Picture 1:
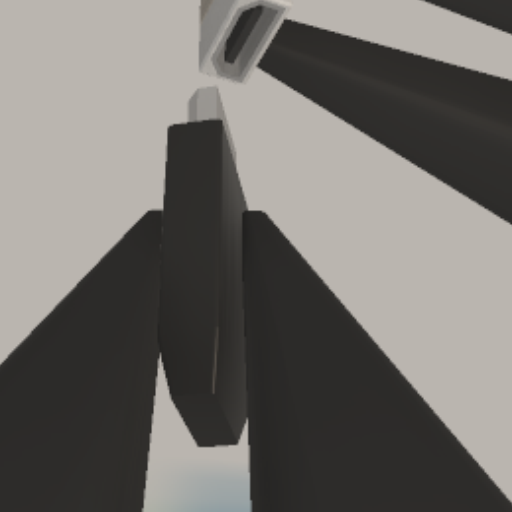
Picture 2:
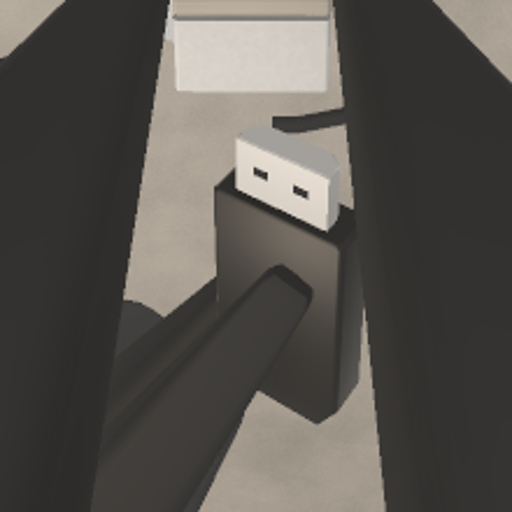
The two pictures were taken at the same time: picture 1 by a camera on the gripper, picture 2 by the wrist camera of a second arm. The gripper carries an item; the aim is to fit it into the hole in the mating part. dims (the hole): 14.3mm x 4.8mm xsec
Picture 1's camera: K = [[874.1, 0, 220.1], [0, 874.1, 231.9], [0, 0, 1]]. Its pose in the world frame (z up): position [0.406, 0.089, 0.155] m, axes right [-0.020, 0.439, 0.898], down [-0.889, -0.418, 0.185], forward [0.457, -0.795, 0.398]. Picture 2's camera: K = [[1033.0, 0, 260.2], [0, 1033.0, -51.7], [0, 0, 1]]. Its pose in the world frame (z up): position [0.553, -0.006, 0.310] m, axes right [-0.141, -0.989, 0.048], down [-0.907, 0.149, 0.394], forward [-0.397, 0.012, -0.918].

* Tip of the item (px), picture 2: [290, 147]
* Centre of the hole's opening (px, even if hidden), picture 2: [252, 73]

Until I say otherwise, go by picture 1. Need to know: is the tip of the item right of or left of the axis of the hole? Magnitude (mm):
Left, 4.6 mm

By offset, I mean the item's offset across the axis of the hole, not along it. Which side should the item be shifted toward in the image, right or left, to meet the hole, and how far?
Right, 4.6 mm
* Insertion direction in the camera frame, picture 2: [0.00, -0.88, -0.48]
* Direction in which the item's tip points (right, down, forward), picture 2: [0.00, -0.88, -0.48]
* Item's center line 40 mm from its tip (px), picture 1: [206, 373]

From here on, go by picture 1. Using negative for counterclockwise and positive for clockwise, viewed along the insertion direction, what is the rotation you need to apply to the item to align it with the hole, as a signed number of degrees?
+34°

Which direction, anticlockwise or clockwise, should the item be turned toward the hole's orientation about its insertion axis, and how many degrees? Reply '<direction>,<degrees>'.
clockwise,34

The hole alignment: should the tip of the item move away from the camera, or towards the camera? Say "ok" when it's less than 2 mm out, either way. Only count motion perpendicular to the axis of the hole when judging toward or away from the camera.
Towards

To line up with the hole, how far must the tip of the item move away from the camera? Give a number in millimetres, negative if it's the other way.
-3.2
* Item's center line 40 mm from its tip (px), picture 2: [287, 363]
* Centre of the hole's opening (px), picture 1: [243, 40]
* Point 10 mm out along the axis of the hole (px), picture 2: [253, 140]
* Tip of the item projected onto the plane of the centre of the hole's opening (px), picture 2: [291, 59]
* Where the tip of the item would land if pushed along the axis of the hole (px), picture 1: [212, 56]
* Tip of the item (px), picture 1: [211, 121]

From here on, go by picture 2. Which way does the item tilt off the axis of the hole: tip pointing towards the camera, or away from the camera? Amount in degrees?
0°
